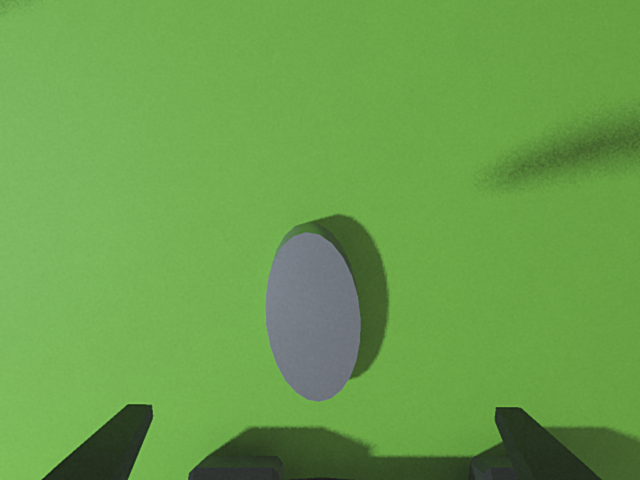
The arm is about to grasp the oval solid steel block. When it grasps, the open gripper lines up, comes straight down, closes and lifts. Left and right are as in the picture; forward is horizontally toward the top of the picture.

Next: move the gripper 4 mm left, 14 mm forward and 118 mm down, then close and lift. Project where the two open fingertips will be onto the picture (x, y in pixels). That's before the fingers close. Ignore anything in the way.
[216, 226] and [417, 227]

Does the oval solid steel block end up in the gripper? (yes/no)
no

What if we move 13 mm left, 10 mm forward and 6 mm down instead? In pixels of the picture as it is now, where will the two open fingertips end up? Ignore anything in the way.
[108, 367] and [446, 369]

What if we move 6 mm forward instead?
[150, 391] and [497, 394]

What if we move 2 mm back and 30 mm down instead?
[180, 358] and [467, 360]
